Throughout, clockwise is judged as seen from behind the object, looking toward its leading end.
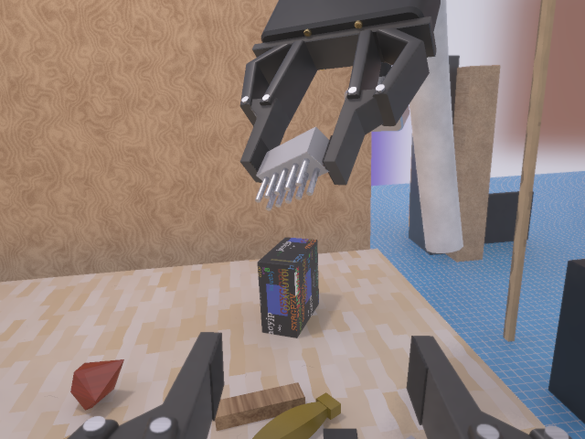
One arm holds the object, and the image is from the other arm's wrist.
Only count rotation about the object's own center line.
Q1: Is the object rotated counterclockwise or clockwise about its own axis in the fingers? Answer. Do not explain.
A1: clockwise
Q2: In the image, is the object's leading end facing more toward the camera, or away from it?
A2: toward
